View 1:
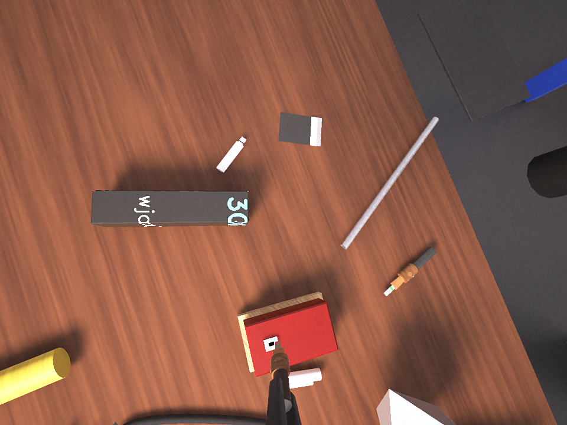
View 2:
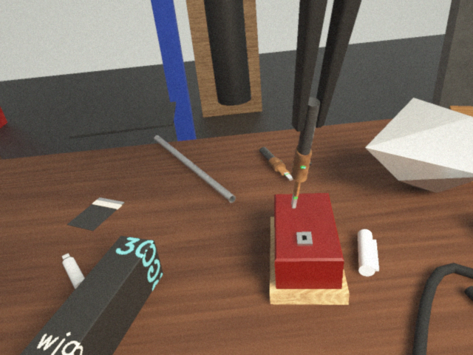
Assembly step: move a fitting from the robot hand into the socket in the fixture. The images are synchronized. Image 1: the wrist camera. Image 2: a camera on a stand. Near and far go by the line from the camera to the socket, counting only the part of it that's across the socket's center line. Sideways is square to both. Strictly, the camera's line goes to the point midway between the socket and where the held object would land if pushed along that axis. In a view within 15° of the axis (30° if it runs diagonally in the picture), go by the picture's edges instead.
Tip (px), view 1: (278, 342)
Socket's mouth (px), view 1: (271, 344)
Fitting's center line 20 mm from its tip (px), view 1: (279, 357)
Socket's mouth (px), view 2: (304, 237)
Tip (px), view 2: (293, 205)
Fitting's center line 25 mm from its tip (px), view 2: (299, 170)
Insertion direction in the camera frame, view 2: [0.09, 0.85, 0.51]
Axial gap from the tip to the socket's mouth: 2.03 cm
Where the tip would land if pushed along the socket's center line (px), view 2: (293, 234)
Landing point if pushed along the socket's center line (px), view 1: (273, 334)

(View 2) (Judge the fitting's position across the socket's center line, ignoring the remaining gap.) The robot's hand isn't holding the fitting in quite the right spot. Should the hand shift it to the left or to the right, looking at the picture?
It should shift it to the right.

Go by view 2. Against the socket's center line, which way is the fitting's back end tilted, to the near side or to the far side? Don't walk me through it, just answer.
Near side

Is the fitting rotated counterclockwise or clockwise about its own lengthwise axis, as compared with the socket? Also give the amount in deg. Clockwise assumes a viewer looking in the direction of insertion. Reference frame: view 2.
Unclear from this view: probably between 16.0° clockwise and 26.0° counterclockwise. I'd look again from closer, or from another side.

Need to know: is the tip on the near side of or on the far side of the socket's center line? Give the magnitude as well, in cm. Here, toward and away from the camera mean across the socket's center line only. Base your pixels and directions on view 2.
Far side, 0.25 cm

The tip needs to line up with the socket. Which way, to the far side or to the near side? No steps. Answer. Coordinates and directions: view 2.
Near side

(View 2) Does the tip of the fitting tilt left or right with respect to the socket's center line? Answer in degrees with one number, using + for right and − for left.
-8.2

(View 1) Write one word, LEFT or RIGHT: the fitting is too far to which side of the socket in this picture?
RIGHT

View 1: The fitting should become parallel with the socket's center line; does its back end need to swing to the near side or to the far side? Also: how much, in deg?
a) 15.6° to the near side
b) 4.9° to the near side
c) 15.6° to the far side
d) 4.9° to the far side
b

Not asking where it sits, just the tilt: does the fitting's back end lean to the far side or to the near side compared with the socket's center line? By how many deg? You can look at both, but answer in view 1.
Far side, 4.9°

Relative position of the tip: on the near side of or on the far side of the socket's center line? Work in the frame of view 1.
Near side

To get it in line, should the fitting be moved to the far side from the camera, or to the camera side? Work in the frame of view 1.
To the far side from the camera, 4.8 mm.
